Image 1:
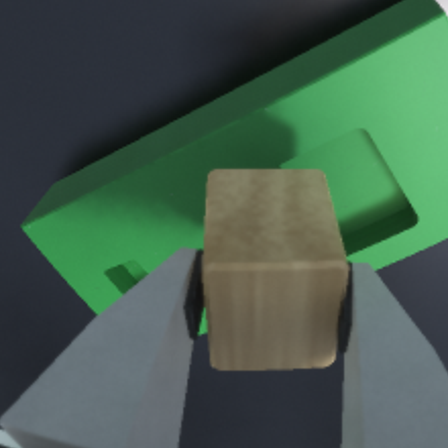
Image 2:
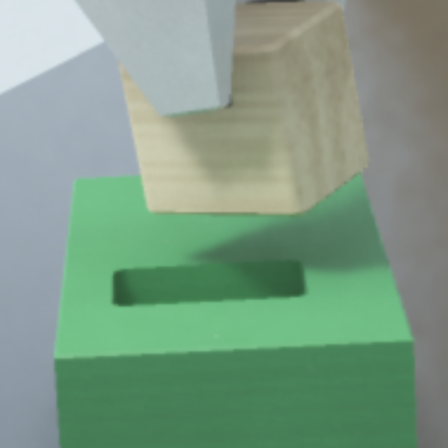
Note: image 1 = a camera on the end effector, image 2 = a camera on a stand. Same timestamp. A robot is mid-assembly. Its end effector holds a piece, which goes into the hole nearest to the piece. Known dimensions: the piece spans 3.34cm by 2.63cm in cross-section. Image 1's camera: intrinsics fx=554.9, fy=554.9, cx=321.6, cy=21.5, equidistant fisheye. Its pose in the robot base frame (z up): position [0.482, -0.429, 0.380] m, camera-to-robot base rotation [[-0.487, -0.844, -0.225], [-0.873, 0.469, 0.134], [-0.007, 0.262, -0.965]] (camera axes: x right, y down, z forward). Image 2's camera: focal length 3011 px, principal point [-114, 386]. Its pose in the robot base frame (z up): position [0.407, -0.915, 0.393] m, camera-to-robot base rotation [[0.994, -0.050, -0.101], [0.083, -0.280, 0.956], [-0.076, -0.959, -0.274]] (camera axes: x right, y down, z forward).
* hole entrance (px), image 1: [347, 198]
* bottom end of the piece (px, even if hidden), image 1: [265, 224]
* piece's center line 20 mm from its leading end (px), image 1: [270, 284]
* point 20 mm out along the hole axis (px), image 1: [349, 246]
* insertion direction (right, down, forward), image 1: [0.01, -0.26, 0.97]
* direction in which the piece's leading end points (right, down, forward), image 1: [-0.14, -0.33, 0.93]
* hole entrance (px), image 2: [208, 282]
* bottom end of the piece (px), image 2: [259, 190]
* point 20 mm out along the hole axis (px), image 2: [202, 171]
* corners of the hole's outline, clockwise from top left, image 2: [112, 269], [301, 259], [309, 296], [111, 307]
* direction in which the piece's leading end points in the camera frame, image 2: [0.22, 0.91, 0.34]
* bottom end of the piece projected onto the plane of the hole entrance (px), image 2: [262, 256]
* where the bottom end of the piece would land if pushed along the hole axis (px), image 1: [269, 196]
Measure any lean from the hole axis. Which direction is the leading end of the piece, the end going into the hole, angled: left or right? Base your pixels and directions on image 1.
left
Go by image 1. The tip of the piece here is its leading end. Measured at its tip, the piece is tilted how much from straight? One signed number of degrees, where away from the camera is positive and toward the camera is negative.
-4°
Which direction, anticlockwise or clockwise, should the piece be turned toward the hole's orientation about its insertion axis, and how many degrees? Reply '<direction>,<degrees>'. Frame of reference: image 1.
anticlockwise,33
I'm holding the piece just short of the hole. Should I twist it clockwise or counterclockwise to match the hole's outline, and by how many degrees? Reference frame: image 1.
Counterclockwise, 33 degrees.
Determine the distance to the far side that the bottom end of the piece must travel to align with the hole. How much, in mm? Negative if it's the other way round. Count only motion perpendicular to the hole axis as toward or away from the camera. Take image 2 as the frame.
-17.1
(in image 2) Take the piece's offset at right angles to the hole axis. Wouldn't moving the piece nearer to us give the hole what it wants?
Yes
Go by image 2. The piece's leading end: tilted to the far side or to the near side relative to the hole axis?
far side
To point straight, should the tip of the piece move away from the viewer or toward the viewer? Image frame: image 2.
toward
